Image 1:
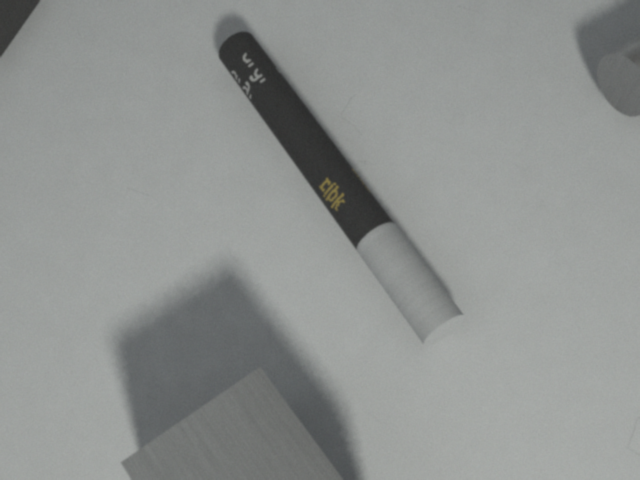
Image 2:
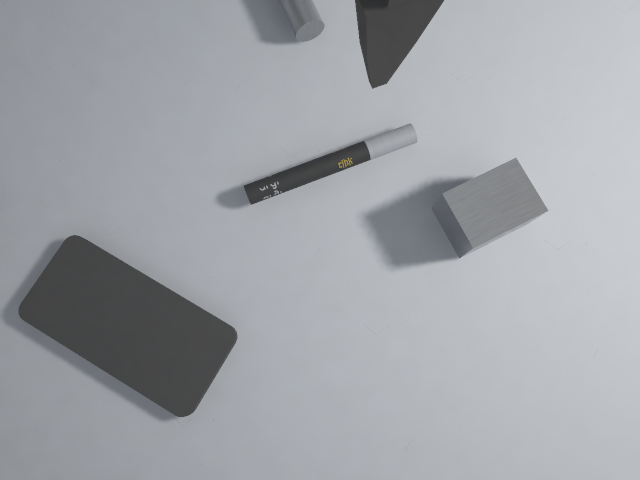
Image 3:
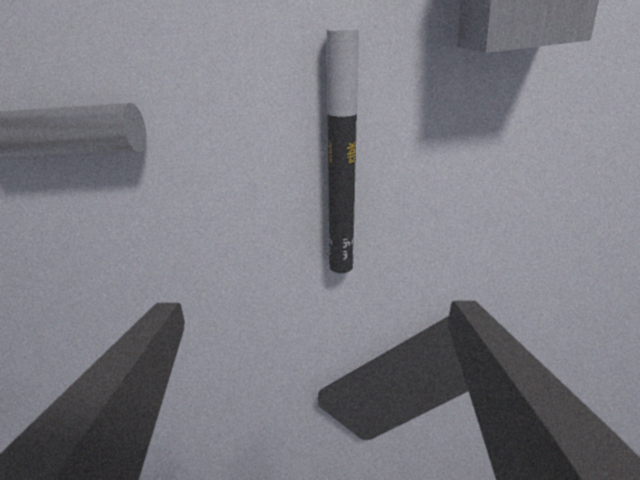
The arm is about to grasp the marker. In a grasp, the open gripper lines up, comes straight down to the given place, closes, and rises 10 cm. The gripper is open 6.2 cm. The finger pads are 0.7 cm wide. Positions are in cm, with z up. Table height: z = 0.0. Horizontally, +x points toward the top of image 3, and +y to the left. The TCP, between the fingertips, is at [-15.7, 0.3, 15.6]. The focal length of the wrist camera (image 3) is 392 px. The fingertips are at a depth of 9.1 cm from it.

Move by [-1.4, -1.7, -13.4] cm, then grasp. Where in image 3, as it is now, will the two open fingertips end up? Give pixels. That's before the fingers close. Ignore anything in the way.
[291, 172] and [403, 171]

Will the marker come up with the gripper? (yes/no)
no

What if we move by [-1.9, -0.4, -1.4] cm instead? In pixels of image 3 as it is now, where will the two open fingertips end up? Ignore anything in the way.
[224, 330] and [439, 328]

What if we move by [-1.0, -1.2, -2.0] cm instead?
[250, 294] and [464, 292]

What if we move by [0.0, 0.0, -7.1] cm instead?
[236, 193] and [395, 193]
